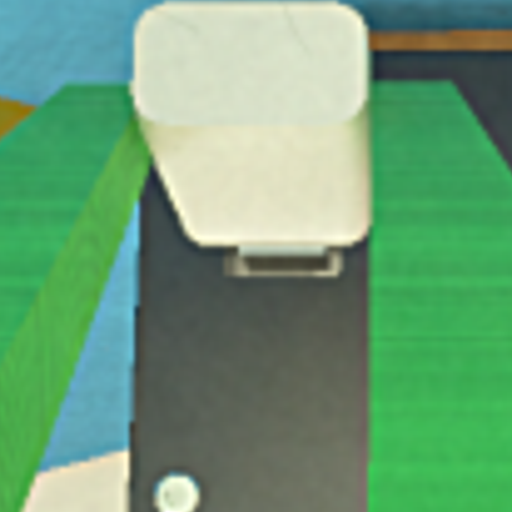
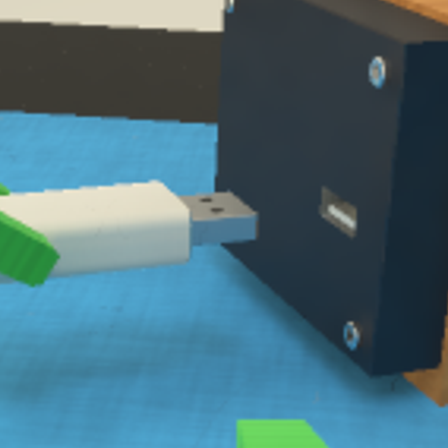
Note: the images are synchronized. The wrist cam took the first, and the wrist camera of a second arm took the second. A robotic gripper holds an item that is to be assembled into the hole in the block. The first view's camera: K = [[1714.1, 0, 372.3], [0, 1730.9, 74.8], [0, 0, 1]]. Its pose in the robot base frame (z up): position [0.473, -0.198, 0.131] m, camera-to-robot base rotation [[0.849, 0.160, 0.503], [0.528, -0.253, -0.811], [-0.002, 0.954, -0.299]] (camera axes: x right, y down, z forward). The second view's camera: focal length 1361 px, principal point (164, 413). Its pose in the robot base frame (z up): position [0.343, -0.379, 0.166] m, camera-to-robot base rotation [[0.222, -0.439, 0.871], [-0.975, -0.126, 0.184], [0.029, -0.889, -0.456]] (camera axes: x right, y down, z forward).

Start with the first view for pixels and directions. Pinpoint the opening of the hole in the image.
(282, 253)

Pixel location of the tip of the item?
(284, 224)

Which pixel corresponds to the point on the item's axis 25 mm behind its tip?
(270, 158)

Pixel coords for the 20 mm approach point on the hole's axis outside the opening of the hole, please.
(267, 212)

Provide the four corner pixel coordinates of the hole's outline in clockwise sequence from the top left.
(225, 230), (339, 230), (339, 276), (224, 276)

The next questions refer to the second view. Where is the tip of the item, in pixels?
(243, 215)

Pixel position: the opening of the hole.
(338, 211)

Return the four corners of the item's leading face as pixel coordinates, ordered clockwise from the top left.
(230, 190), (258, 213), (256, 240), (229, 216)

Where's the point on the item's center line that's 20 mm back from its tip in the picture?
(127, 226)

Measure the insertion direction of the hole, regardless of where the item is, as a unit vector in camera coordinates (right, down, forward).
[0.94, -0.13, 0.32]

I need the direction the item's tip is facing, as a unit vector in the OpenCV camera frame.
[0.95, -0.14, 0.30]

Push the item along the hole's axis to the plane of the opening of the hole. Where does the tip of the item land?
(334, 206)

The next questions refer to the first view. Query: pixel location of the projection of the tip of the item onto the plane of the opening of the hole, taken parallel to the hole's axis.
(294, 257)

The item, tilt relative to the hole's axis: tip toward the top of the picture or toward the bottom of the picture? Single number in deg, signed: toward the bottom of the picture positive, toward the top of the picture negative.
0.7

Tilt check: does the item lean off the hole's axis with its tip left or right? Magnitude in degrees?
left, 1.2°

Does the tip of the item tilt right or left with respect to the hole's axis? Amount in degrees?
left, 1.2°

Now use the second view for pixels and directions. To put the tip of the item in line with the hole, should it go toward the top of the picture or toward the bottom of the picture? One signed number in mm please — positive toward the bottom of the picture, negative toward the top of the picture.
1.0

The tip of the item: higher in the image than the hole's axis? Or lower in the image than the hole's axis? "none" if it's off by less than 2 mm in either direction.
none
